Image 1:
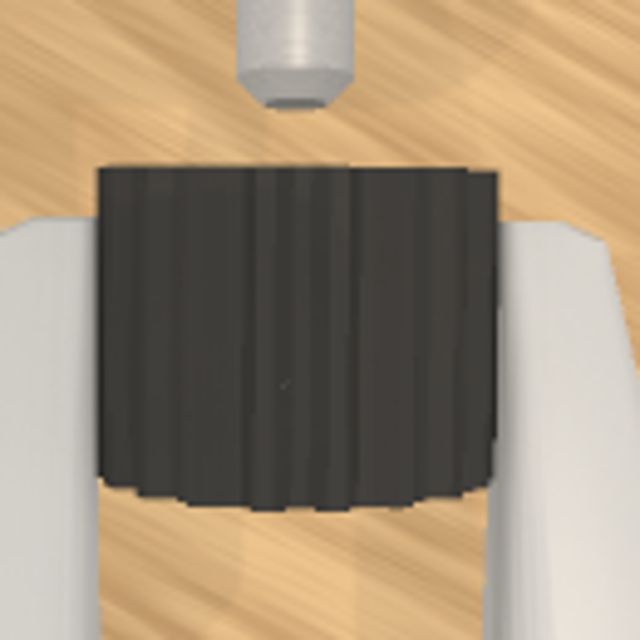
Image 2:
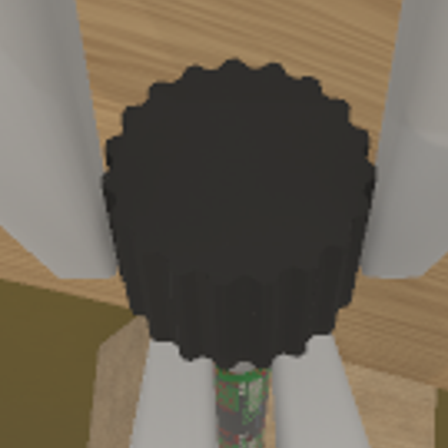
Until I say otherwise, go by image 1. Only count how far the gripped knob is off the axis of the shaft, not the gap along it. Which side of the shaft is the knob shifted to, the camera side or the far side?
The camera side, 2 mm.
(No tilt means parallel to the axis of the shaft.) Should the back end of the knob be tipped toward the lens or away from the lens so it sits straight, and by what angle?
Toward the lens, 9°
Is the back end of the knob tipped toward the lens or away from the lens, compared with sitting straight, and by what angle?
Away from the lens, 9°
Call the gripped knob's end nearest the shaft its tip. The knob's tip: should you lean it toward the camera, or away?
away
